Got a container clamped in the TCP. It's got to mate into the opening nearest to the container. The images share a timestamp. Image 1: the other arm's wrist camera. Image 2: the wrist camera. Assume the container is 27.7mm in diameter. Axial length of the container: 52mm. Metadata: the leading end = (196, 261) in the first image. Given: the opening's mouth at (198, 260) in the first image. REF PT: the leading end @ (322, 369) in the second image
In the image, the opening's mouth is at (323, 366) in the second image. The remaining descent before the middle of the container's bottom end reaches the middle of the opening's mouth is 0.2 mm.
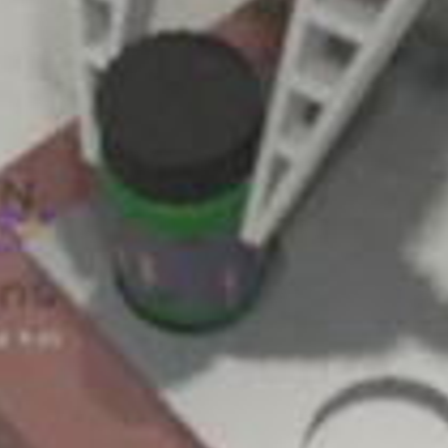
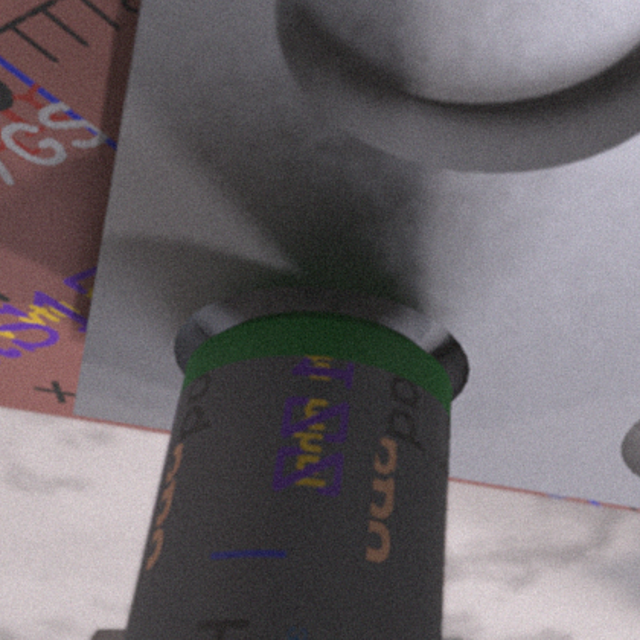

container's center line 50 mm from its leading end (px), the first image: (178, 103)
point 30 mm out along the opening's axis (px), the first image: (187, 172)
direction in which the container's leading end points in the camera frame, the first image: [-0.03, 0.53, 0.85]
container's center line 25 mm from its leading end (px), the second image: (288, 623)
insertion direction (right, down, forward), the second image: [0.02, -0.73, 0.68]
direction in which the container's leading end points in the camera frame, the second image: [0.02, -0.73, 0.68]
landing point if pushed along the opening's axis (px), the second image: (322, 368)
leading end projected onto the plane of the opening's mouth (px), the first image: (196, 261)

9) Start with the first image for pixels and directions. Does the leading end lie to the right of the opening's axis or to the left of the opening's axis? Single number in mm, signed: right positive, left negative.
0
